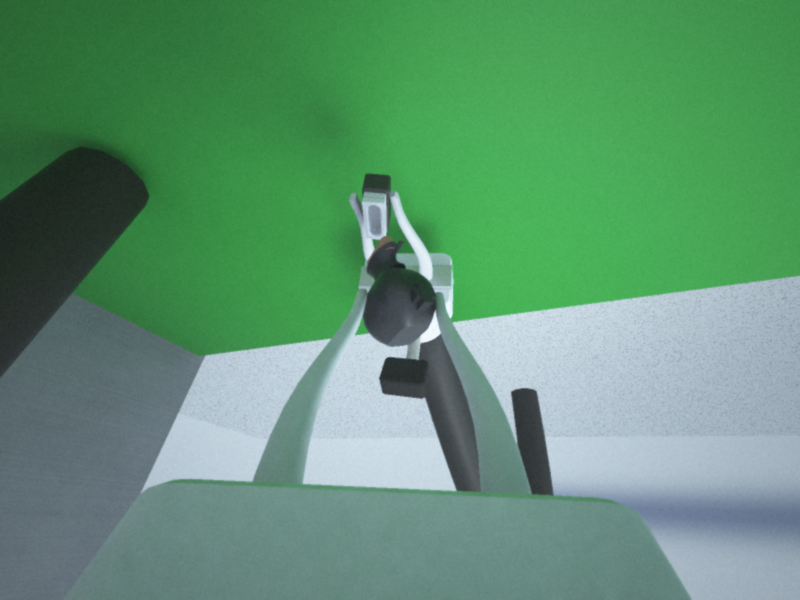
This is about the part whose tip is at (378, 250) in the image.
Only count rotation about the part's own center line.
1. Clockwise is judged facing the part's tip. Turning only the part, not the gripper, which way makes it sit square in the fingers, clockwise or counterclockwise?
clockwise
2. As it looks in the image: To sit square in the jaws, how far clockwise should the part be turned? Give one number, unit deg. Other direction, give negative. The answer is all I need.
-28
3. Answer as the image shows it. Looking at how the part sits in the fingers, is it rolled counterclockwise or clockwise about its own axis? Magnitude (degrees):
clockwise, 28 degrees
